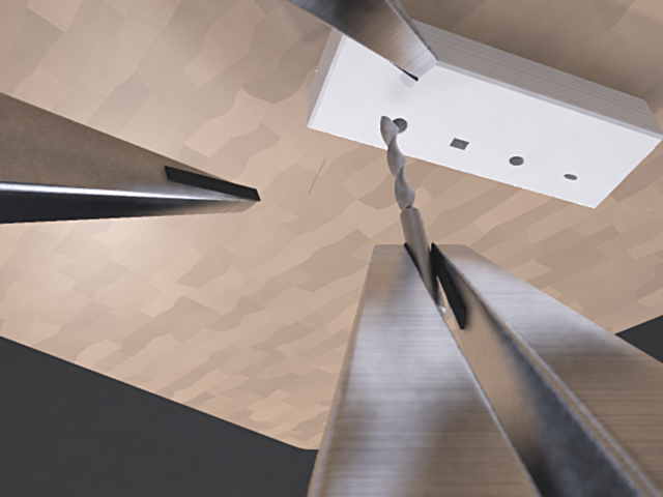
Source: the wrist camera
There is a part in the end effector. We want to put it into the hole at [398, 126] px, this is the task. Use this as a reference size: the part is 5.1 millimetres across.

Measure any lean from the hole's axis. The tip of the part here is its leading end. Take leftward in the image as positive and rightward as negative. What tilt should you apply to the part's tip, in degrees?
-5.2°
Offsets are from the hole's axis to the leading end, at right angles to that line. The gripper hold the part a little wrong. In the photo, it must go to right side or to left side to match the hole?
Right side
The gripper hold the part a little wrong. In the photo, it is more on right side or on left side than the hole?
Left side
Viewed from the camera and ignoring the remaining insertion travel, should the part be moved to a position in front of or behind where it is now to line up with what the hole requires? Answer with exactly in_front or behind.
behind
